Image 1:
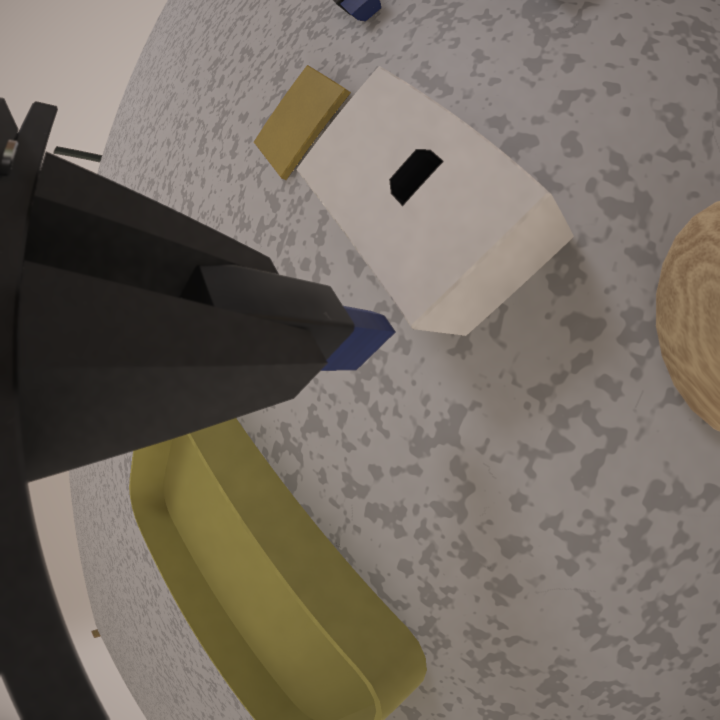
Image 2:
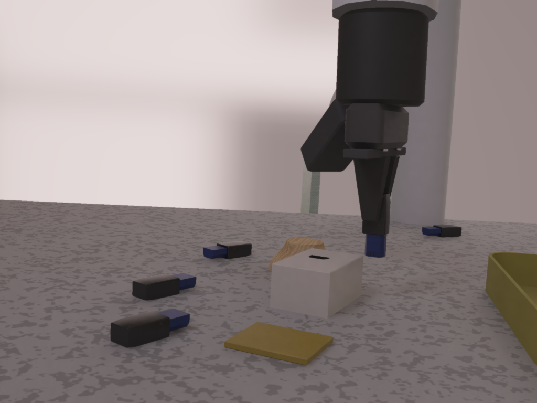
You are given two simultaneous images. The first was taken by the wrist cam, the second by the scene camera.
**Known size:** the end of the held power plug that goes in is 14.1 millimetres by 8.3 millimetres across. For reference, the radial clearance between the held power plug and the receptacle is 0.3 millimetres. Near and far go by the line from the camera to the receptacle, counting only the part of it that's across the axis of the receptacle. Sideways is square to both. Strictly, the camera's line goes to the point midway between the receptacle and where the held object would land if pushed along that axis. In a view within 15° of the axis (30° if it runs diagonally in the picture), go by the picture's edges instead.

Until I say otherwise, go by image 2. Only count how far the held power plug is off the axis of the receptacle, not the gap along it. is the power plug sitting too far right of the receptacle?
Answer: yes
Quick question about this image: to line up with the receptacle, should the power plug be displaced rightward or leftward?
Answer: It should be displaced leftward.
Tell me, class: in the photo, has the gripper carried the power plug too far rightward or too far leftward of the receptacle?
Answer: It has carried it too far rightward.
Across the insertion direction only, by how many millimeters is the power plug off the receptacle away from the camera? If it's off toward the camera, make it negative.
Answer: +11 mm
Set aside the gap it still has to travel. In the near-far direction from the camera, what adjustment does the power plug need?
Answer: Move it nearer the camera.
